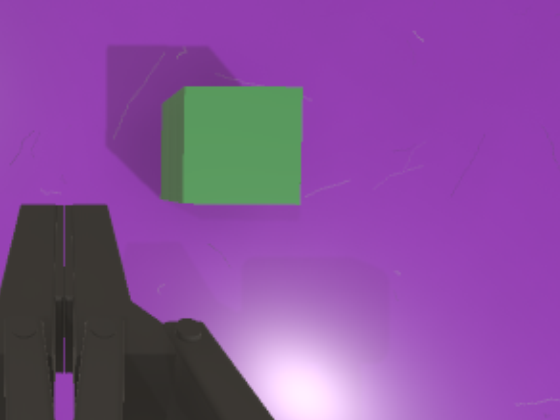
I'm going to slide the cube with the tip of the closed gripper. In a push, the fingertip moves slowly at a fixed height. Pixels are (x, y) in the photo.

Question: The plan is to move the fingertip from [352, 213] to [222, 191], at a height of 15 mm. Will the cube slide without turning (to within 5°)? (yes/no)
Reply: no

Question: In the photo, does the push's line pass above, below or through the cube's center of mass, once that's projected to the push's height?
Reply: Below it

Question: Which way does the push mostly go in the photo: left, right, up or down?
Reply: left
